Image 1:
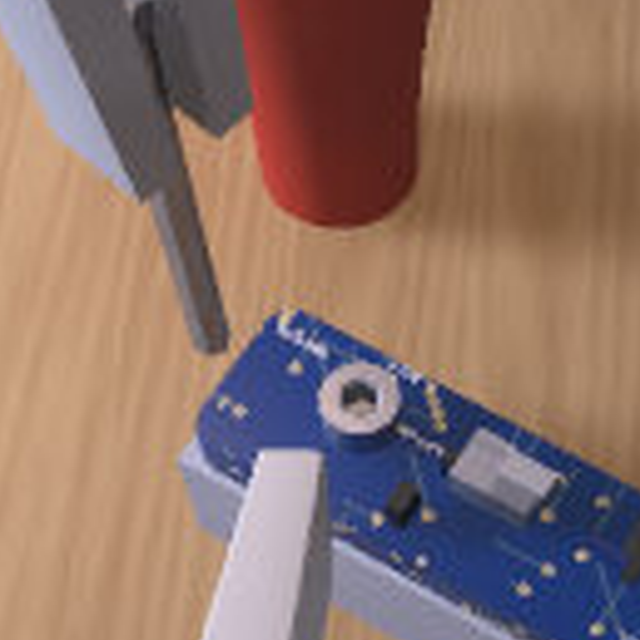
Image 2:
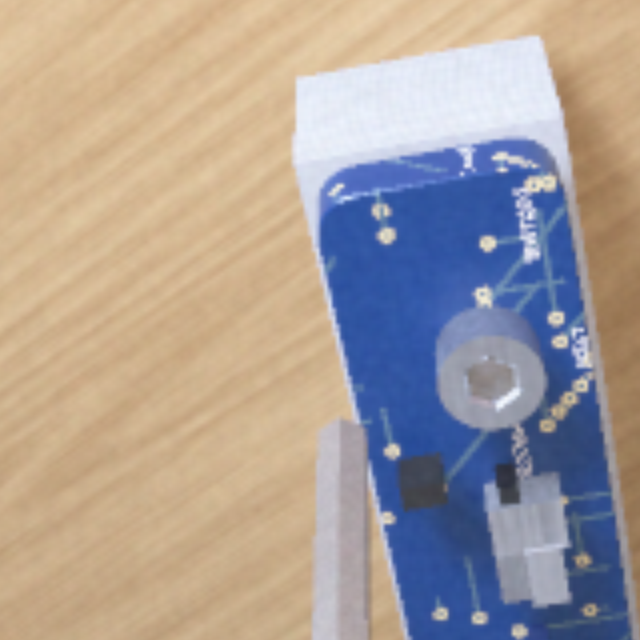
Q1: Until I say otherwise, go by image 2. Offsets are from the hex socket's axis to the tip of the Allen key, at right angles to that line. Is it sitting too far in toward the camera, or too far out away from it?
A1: Too far in toward the camera
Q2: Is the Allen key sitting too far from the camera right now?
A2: No
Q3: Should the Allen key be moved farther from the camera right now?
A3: Yes
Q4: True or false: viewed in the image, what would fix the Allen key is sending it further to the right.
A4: True
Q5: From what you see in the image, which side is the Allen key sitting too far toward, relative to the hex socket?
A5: The left
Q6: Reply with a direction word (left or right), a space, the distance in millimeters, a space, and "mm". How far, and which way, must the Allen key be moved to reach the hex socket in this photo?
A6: right 16.0 mm
